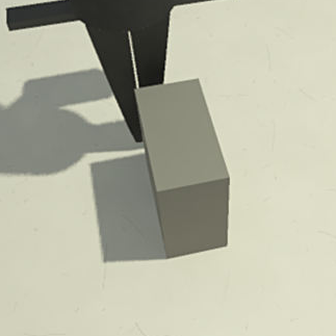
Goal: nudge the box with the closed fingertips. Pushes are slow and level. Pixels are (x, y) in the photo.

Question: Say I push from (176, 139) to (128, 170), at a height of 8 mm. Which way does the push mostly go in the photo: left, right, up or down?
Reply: left

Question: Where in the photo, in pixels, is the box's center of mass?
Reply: (182, 170)

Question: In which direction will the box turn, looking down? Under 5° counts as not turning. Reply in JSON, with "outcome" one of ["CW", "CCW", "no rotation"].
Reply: {"outcome": "CCW"}
